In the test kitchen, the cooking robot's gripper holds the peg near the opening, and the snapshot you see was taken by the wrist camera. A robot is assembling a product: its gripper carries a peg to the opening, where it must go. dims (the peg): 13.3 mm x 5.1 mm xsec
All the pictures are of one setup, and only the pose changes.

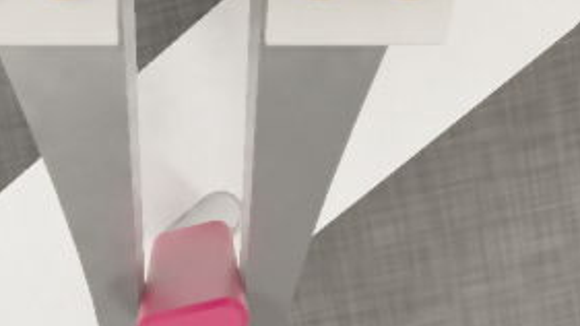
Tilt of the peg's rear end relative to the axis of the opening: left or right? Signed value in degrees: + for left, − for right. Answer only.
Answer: 0.0
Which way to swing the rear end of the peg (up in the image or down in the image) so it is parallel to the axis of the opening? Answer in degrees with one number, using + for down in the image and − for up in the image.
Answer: 0.0
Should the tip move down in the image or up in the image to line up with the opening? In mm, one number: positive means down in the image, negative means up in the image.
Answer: -1
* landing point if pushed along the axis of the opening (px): [192, 234]
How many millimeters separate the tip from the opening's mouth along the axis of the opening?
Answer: Hard to tell from nearly end-on: probably 3 to 24 mm. A look from the side would settle it.

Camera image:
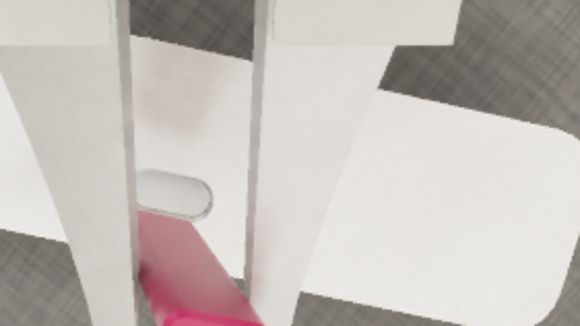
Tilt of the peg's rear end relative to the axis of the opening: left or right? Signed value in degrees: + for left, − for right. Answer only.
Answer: -8.3
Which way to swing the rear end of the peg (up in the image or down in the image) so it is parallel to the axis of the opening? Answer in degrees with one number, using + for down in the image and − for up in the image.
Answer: -3.1
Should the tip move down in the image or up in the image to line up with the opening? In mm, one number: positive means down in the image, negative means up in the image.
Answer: -2
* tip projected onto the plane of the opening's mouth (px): [161, 205]
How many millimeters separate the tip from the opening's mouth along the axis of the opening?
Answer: Hard to tell from nearly end-on: probably 25 to 48 mm. A look from the side would settle it.

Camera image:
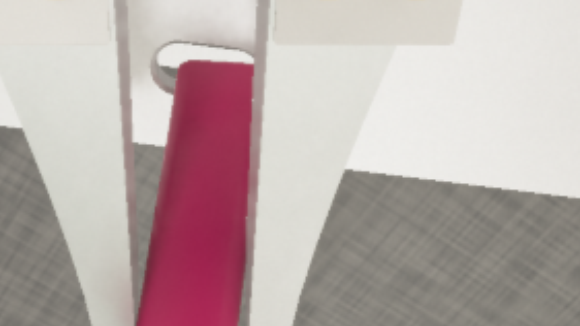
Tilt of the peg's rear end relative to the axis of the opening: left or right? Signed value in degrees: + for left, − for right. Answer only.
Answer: 1.5
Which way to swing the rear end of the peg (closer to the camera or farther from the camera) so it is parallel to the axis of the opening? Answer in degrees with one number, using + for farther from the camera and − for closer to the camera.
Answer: -26.9
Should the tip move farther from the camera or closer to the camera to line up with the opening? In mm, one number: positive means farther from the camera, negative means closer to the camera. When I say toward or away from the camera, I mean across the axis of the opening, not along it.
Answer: 1
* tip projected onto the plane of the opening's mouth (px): [224, 65]
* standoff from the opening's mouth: 1 mm

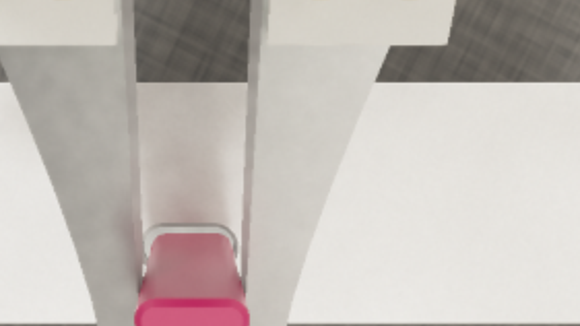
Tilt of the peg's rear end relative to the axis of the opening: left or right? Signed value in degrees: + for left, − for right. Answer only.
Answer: 0.0
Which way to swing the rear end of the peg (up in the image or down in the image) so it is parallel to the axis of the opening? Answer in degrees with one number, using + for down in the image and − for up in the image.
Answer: 0.0
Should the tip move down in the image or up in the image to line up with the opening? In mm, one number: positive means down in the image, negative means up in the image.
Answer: 0
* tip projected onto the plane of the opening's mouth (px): [191, 247]
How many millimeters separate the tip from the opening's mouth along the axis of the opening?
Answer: Hard to tell from nearly end-on: probably 0 to 18 mm. A look from the side would settle it.
